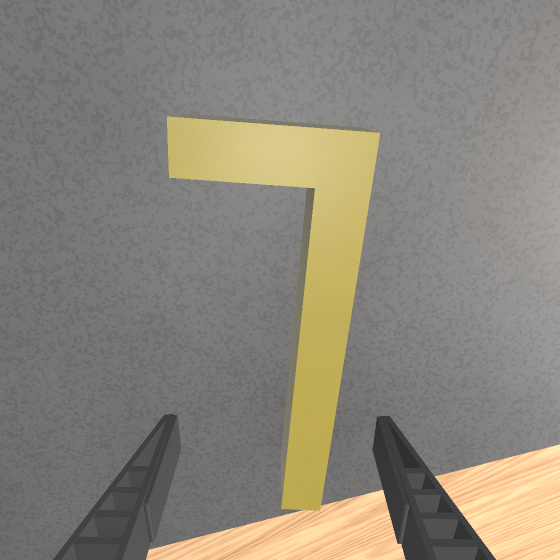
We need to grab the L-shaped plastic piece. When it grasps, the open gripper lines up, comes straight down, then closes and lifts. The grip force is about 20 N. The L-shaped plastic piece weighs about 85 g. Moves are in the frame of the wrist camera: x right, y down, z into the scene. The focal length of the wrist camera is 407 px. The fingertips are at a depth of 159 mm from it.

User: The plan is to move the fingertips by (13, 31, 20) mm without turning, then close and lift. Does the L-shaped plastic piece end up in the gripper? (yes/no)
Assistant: yes

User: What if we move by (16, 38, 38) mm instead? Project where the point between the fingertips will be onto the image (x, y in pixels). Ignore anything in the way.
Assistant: (311, 481)

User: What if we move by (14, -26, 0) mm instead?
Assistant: (313, 365)

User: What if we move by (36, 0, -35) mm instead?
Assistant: (395, 475)
